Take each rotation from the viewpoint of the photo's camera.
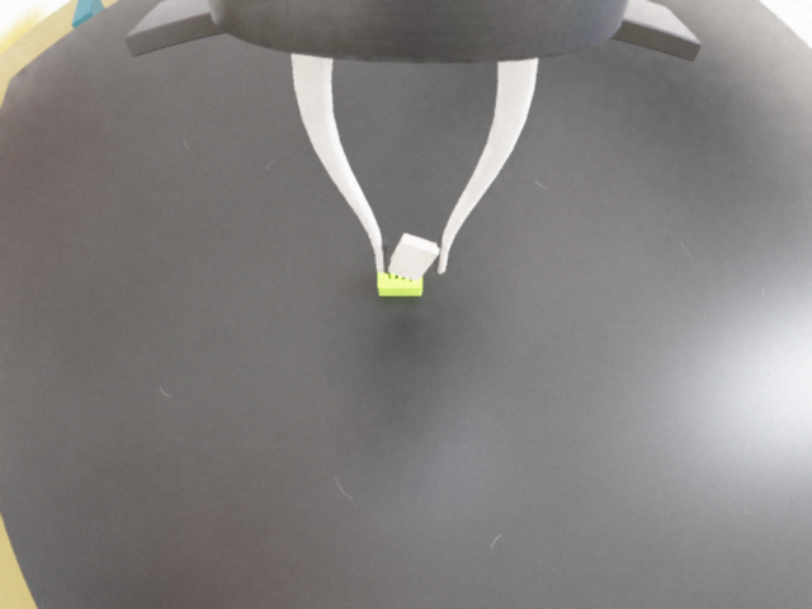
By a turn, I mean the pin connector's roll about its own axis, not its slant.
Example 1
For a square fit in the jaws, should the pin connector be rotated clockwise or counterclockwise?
Counterclockwise
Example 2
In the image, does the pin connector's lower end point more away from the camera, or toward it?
Away
